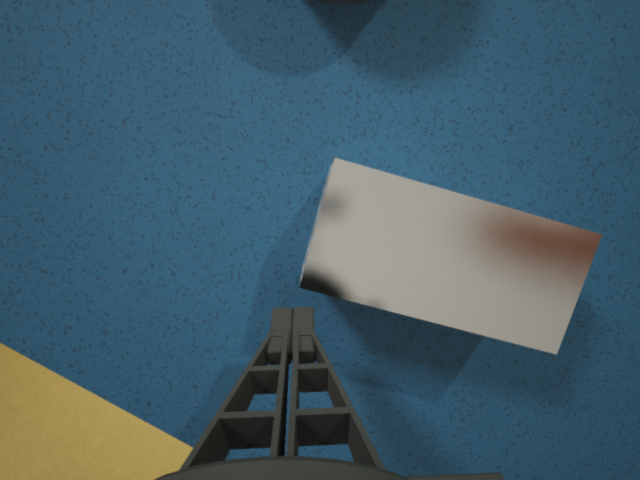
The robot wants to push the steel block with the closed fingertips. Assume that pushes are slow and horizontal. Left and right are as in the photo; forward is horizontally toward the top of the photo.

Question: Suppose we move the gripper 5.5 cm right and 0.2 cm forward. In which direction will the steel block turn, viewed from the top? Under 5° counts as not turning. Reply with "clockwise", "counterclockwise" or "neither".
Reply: neither

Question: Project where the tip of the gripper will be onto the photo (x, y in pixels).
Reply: (409, 307)
